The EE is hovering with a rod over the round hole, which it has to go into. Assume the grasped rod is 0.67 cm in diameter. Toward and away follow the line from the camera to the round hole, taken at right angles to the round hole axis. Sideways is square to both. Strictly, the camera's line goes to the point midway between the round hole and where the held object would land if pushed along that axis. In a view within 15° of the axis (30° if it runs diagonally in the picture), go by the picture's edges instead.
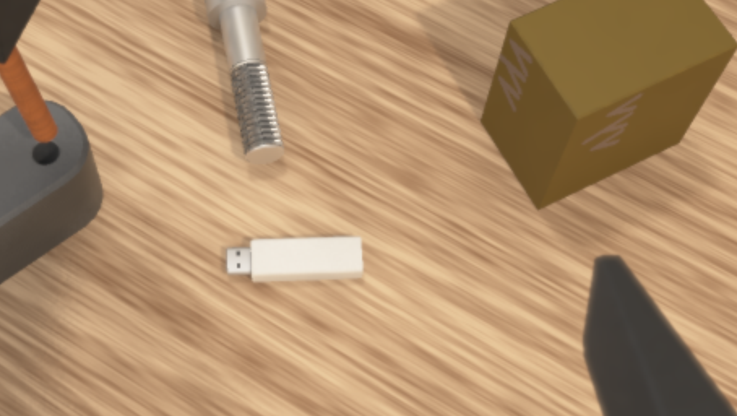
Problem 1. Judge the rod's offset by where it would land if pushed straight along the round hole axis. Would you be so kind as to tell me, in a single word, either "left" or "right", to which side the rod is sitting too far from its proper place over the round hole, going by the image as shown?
right
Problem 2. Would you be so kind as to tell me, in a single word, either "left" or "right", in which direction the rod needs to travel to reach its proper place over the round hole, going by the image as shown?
left
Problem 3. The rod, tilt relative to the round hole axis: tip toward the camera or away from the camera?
Toward
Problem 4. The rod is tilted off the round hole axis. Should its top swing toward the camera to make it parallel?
Yes
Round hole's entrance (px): (45, 151)
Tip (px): (45, 131)
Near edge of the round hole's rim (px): (49, 163)
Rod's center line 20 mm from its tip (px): (24, 91)
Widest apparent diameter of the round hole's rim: 27 px
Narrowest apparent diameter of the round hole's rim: 24 px
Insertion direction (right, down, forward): [0.00, 0.47, 0.88]
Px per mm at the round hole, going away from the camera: 3.3
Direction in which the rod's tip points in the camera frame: [0.10, 0.50, 0.86]
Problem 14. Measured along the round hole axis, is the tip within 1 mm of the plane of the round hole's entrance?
No
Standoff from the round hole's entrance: 11.4 mm
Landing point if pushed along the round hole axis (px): (52, 150)
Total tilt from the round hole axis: 6°
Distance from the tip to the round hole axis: 1.8 mm
